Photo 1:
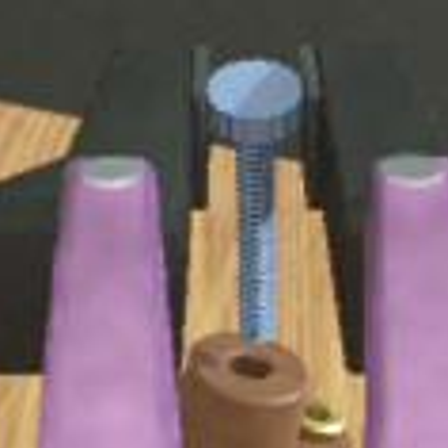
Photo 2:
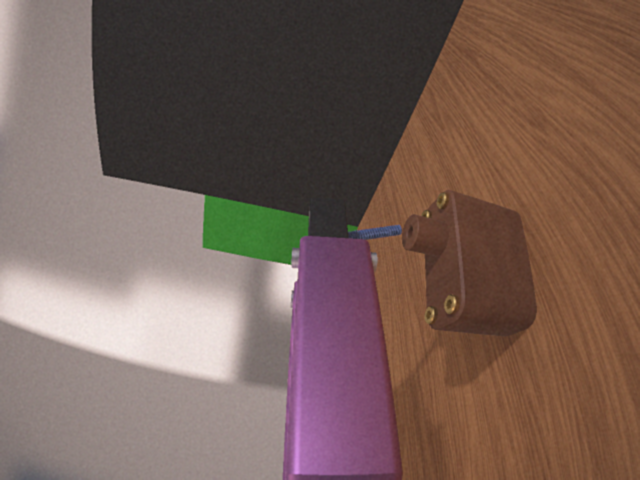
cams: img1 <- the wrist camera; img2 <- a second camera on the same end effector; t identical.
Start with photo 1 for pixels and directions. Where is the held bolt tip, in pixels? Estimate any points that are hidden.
[256, 331]
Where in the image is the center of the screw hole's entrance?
[249, 363]
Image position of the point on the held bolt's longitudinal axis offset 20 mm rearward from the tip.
[255, 186]
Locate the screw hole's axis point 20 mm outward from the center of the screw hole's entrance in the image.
[284, 195]
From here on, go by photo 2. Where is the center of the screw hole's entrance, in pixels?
[409, 231]
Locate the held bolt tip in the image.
[399, 229]
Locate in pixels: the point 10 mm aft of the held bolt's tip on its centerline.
[374, 233]
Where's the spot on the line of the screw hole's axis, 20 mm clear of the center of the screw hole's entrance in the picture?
[358, 220]
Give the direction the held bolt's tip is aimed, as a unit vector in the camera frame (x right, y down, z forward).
[0.96, -0.13, 0.24]
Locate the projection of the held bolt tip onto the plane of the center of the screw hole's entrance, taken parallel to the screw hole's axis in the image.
[409, 232]
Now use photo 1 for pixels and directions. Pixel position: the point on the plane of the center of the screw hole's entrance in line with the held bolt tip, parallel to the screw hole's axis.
[249, 364]
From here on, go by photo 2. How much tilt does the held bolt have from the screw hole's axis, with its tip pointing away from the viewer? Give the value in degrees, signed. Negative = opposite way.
6
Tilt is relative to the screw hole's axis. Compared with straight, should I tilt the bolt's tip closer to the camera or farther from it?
Closer to the camera.
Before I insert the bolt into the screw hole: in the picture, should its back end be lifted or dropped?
Lifted
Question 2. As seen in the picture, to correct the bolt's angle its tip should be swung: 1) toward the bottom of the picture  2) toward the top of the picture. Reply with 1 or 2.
1
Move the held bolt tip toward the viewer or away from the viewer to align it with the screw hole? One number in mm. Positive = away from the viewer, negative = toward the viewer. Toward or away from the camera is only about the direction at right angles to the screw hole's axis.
0.1
